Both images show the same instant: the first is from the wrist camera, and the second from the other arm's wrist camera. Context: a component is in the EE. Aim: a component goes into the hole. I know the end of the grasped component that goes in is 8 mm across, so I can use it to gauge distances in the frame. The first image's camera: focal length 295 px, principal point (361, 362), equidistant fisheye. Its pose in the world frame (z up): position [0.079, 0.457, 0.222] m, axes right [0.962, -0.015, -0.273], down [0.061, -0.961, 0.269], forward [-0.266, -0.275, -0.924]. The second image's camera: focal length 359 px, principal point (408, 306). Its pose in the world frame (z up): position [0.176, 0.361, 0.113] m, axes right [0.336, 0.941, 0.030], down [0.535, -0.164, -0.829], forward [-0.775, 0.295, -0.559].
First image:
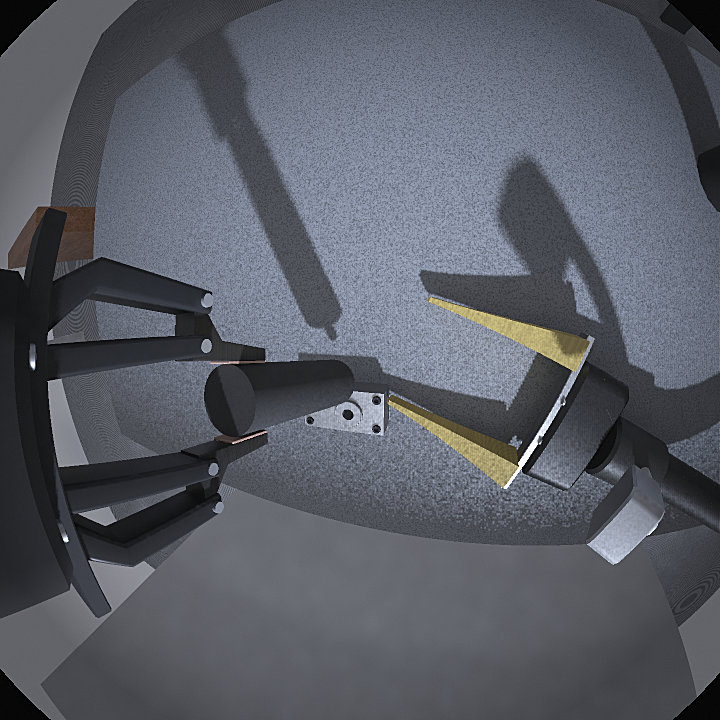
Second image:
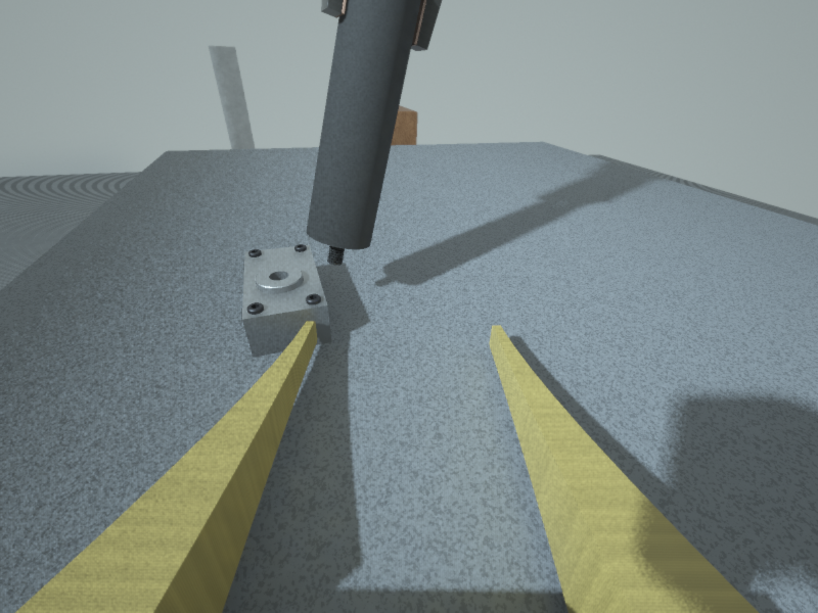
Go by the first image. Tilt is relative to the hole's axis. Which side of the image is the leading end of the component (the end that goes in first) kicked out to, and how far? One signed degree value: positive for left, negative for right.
-2.9°
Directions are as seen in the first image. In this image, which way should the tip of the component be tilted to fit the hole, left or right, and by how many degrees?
Left, 2.9 degrees
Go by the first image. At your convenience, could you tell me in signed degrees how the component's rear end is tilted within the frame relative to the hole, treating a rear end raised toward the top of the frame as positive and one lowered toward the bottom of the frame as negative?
+14.8°
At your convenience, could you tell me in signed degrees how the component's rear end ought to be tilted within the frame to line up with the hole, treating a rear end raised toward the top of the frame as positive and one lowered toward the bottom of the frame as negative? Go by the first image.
-14.8°
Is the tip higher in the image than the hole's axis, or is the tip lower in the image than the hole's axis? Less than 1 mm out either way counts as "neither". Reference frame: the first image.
higher
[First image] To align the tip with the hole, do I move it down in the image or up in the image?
down
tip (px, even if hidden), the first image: (340, 381)
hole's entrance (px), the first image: (347, 414)
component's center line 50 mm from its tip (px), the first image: (308, 386)
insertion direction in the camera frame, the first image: [0.27, -0.27, 0.92]
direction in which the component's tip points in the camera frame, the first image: [0.31, -0.01, 0.95]
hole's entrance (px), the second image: (279, 275)
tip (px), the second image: (334, 262)
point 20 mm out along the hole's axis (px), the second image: (271, 237)
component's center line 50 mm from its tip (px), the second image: (352, 162)
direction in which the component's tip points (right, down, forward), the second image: [-0.25, 0.87, 0.43]
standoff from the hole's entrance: 1 mm
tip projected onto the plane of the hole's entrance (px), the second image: (334, 264)
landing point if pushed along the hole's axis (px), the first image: (341, 380)
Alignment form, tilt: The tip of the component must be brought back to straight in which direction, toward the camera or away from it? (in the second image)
The tip must be brought back 3.5° away from the camera.
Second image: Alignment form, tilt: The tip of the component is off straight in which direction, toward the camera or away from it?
The tip is off straight by 3.5° toward the camera.
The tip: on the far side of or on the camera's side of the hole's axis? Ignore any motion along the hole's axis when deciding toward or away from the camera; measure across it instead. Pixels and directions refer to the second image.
far side
